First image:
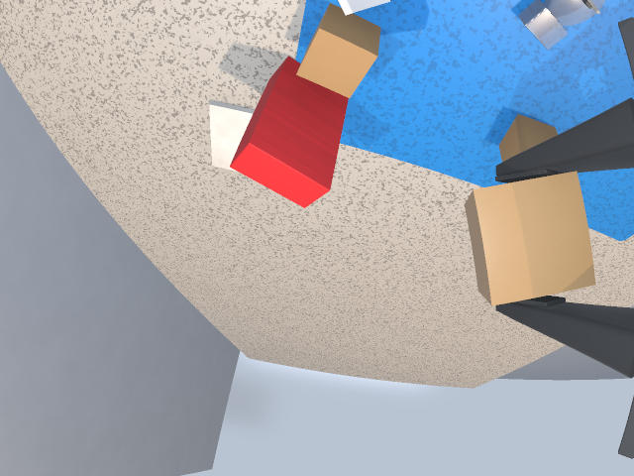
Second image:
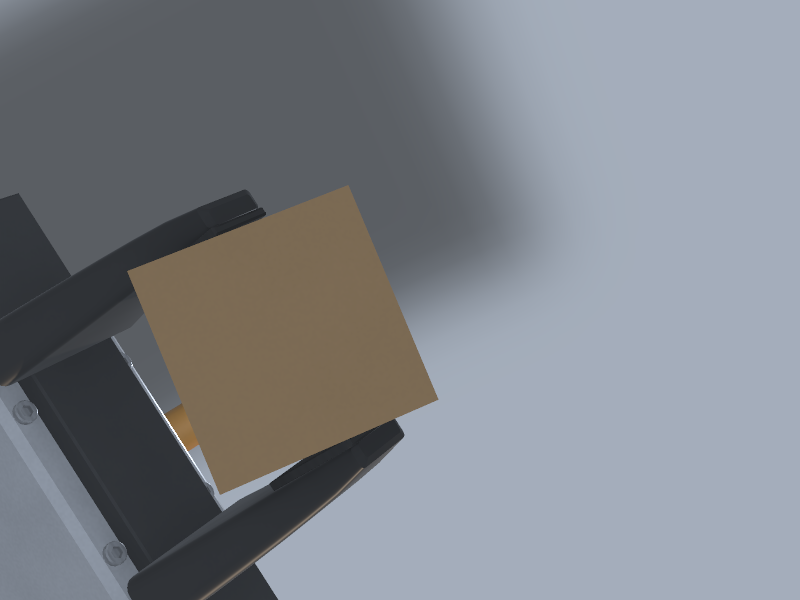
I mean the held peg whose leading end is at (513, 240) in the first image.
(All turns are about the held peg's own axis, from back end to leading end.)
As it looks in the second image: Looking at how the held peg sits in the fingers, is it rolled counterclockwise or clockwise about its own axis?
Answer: clockwise
